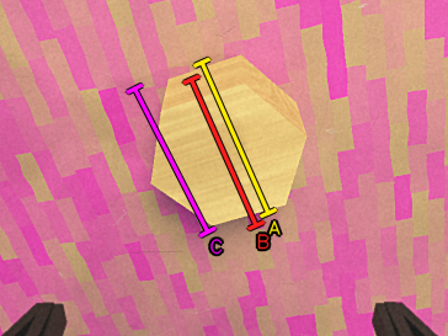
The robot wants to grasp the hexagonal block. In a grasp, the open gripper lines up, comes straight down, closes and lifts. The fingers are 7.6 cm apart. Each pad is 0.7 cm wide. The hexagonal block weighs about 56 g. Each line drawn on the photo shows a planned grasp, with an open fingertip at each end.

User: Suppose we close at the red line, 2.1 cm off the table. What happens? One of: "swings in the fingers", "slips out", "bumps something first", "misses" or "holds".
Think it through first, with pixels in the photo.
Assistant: Open fingertips: (191, 79) and (256, 225)
Way in: clear.
The fingers overlap it by 1.3 cm from their tips.
Width at the pads: 5.6 cm
Once gripped, the pads press on it head-on.
Weight: about 56 g
Center of mass: (226, 141), 0.2 cm horizontally from the middle of where it's gripped
The pads can hold that.
Answer: holds
